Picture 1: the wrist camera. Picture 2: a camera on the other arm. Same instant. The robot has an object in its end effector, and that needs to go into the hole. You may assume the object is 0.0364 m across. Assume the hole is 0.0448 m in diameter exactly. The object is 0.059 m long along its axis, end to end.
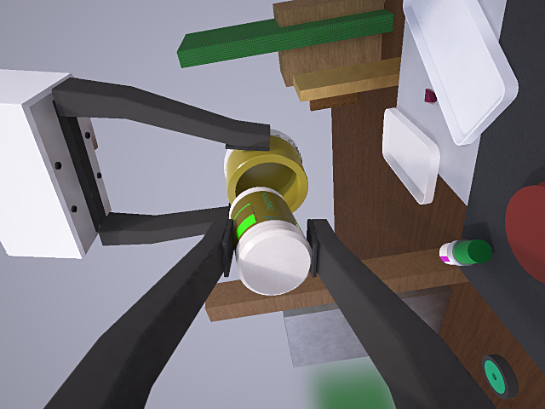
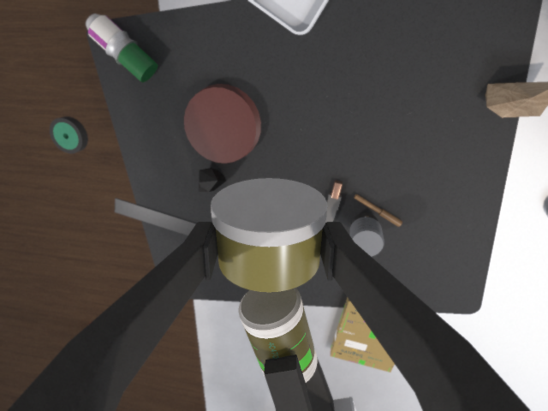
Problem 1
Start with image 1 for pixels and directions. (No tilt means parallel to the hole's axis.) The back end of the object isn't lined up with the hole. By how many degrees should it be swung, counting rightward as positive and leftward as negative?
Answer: -5°
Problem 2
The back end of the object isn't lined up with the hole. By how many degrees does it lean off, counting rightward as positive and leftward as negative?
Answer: +5°
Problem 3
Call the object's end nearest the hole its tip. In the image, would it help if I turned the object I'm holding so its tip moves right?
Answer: Yes
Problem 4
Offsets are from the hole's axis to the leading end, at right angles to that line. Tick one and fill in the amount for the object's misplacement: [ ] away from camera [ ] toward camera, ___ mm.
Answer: Toward camera, 1.4 mm
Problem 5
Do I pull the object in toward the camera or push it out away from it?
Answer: Push it out away from the camera, 1.4 mm.
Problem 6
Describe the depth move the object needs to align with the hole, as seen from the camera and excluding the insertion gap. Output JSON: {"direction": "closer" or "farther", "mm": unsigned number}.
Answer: {"direction": "farther", "mm": 1.4}
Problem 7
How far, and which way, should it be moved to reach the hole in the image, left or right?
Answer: 8.8 mm right
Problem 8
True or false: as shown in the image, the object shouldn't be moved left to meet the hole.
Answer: True
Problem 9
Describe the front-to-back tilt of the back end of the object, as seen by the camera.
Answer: Leaning toward the camera
